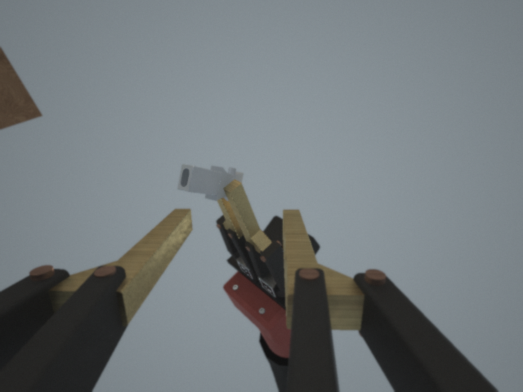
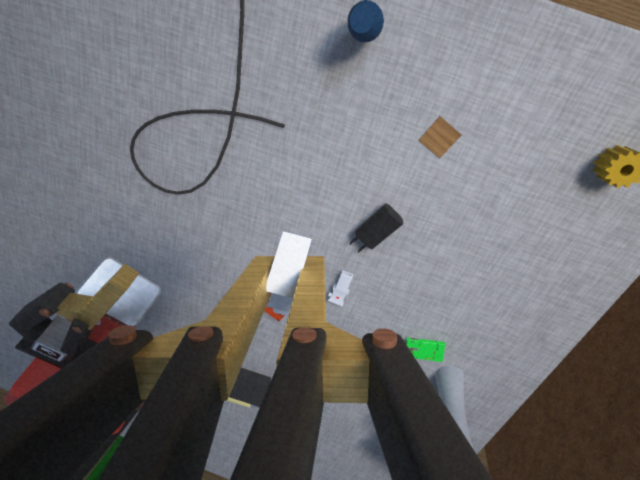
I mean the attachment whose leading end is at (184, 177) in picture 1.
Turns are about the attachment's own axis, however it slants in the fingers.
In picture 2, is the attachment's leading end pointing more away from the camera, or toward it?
away
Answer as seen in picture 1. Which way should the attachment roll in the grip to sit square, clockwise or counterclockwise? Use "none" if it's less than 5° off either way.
clockwise
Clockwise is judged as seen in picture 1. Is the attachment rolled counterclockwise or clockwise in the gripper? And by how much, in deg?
13° counterclockwise
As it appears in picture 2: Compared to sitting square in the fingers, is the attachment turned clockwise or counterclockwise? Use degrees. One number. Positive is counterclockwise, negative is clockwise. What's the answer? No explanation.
-13
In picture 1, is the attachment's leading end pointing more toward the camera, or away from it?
toward
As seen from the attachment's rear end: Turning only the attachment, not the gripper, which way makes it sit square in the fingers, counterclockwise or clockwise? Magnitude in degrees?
13° counterclockwise
